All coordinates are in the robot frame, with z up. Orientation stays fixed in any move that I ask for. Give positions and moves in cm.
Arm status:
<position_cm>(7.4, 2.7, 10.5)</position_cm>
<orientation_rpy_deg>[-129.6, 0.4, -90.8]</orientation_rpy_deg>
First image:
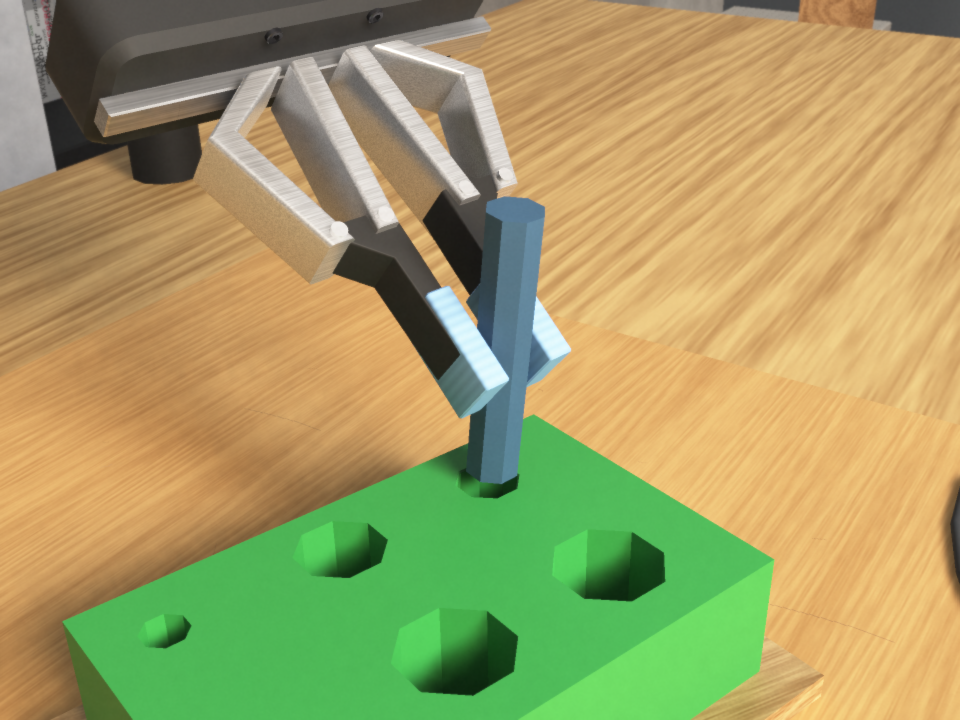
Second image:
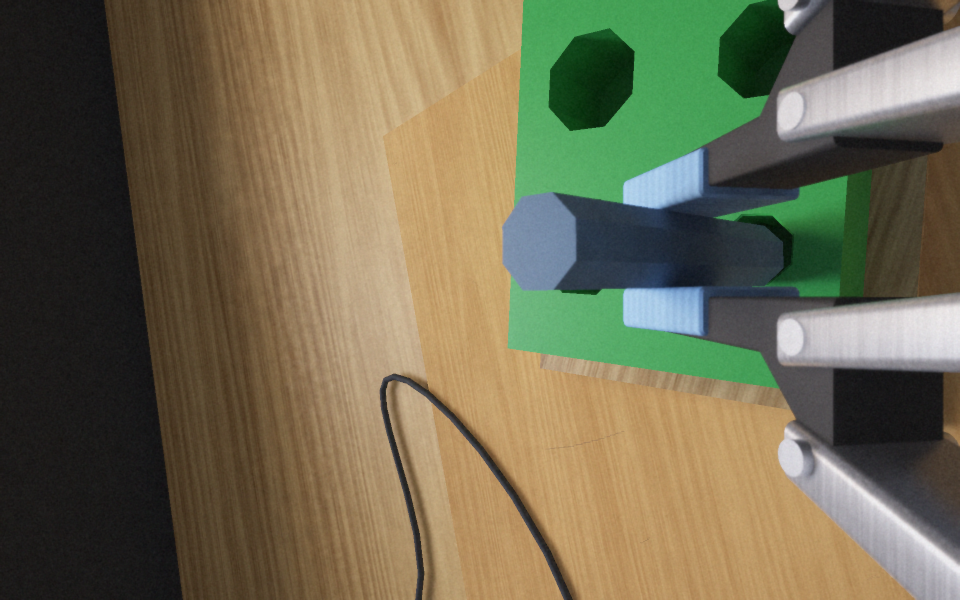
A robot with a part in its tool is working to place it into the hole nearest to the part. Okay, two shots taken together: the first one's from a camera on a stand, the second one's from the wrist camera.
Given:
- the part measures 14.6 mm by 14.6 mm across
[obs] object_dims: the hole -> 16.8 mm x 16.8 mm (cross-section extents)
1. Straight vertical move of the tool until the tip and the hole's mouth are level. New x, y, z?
(7.4, 2.7, 10.2)

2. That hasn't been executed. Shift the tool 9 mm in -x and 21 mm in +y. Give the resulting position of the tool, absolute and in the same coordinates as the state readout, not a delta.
(6.5, 4.8, 10.5)

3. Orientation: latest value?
[-129.6, 0.4, -90.8]
